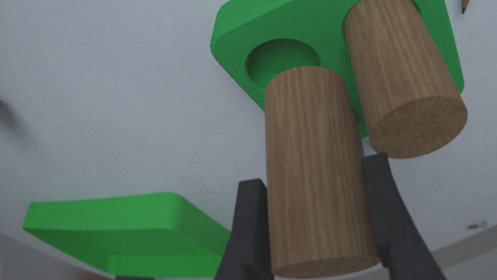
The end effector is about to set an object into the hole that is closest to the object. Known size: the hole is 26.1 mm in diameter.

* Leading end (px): (305, 94)
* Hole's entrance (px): (283, 69)

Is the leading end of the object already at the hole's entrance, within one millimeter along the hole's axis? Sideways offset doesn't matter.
No
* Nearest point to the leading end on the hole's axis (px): (284, 104)
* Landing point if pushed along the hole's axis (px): (302, 59)

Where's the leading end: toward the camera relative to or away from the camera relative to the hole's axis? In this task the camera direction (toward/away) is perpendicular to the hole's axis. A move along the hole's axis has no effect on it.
Toward

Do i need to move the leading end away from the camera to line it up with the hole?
Yes

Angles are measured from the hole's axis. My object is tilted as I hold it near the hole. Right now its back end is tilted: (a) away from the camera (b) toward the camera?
a

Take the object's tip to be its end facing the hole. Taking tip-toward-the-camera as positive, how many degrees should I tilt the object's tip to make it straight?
-3 degrees

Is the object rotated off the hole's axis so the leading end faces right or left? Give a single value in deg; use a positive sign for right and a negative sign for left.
-1
